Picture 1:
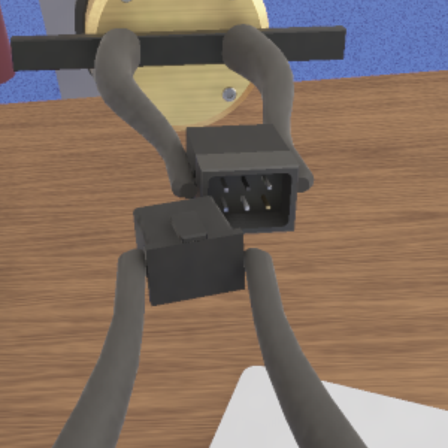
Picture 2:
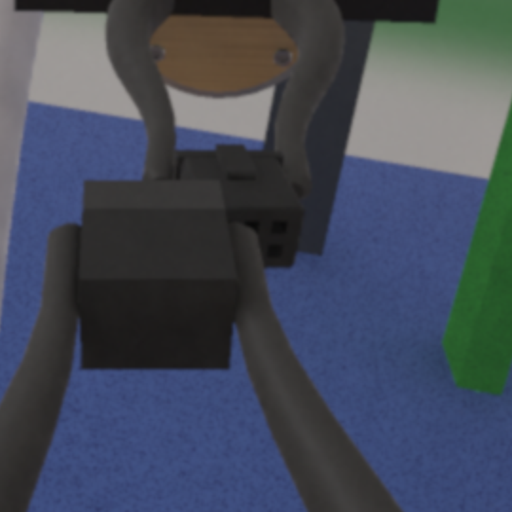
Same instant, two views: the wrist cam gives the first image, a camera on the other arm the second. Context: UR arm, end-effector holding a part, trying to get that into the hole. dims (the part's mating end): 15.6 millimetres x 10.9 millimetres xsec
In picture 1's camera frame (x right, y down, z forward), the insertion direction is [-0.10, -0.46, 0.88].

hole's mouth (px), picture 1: (249, 202)
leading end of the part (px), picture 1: (174, 226)
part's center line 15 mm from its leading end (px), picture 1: (193, 264)
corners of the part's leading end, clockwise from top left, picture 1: (132, 207), (212, 194), (214, 244), (137, 257)
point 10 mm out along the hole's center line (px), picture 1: (259, 225)
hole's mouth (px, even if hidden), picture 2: (150, 221)
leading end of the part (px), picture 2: (249, 239)
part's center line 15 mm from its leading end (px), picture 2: (227, 188)
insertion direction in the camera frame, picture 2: [0.00, 0.54, -0.84]
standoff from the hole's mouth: 1.1 mm
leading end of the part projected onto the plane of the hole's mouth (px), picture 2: (250, 243)
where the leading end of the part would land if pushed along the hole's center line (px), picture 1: (174, 223)

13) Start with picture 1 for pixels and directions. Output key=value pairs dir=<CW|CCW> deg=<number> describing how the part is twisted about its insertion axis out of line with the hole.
dir=CCW deg=4

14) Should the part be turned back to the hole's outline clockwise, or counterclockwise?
clockwise

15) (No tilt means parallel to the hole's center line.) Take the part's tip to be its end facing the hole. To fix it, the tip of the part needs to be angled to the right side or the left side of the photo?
It needs to be angled to the right side.

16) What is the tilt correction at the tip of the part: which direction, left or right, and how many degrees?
Right, 7°

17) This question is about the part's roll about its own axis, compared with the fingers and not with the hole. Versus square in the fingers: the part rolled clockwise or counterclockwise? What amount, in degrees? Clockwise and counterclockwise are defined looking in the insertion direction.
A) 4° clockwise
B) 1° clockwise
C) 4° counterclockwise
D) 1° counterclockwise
C

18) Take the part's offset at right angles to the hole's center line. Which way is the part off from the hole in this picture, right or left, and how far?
Left, 15.1 mm

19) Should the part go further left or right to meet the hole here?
right
